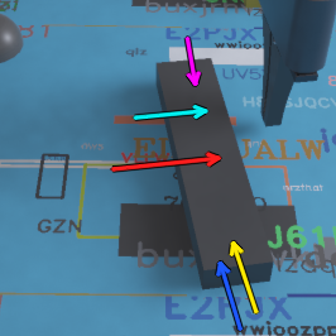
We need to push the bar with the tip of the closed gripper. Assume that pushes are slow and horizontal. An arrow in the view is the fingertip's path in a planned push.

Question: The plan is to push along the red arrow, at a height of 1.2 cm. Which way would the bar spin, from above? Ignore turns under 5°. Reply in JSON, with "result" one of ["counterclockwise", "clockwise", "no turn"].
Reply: {"result": "no turn"}
